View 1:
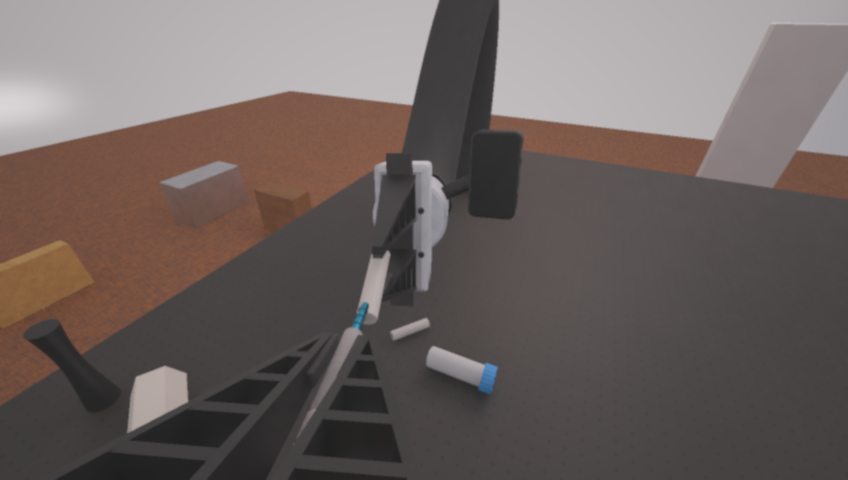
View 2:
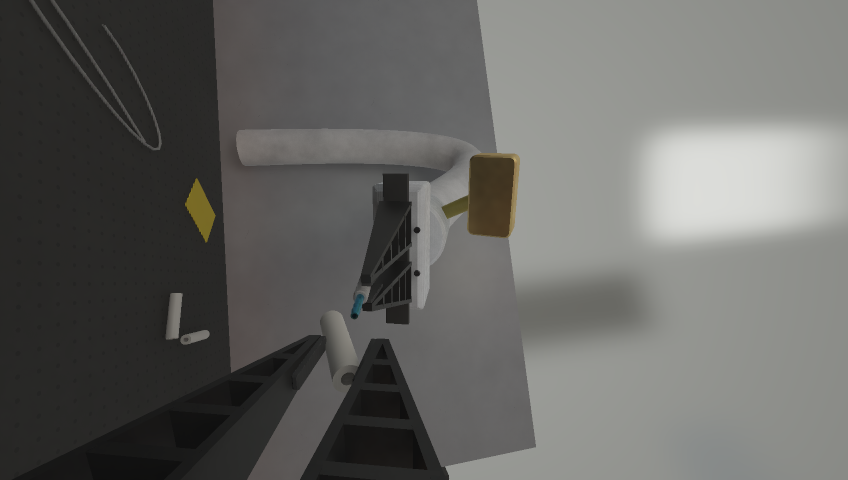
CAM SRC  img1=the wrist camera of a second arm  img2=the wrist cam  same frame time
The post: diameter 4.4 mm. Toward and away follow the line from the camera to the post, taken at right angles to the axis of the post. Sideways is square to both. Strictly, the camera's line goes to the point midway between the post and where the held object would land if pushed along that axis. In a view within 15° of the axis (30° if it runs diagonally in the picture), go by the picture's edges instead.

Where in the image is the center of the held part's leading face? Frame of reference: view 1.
[366, 318]
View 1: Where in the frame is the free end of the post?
[365, 305]
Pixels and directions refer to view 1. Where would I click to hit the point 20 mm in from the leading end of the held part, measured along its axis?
[373, 285]
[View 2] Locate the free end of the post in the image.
[354, 315]
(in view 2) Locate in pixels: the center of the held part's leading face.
[331, 320]
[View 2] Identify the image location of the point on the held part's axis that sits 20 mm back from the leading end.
[338, 343]
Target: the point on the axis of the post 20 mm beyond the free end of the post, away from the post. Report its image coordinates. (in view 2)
[346, 338]
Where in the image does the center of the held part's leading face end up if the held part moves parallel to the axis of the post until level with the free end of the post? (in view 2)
[332, 318]
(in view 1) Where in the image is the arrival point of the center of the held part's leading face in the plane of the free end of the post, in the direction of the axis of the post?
[365, 322]
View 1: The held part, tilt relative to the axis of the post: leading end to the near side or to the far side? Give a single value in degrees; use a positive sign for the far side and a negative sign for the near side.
+18
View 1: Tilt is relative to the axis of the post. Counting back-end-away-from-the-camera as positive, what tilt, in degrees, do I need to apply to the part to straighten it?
18 degrees
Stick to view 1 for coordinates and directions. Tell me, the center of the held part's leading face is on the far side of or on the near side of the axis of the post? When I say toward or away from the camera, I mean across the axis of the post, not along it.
far side
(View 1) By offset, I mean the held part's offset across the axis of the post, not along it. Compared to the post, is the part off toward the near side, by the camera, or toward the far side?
Toward the far side, 9.3 mm.
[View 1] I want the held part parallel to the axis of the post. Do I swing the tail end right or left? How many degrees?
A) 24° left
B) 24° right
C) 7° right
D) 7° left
C
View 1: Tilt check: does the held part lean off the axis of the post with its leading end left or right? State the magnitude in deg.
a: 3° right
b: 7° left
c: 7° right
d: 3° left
c
